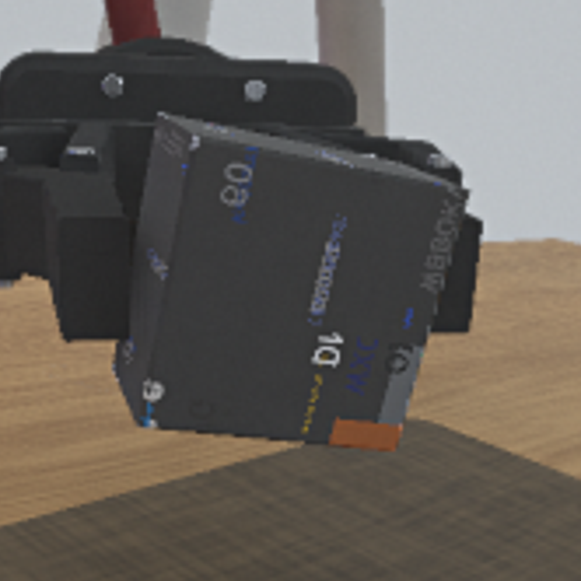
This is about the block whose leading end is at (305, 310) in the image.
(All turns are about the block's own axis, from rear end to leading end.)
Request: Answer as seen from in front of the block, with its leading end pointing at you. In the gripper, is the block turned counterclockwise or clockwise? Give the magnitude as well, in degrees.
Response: Clockwise, 10°
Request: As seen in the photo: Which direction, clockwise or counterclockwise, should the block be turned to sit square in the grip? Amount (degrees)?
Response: Counterclockwise, 10°
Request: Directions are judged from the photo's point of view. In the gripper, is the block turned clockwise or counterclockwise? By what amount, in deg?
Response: Clockwise, 10°
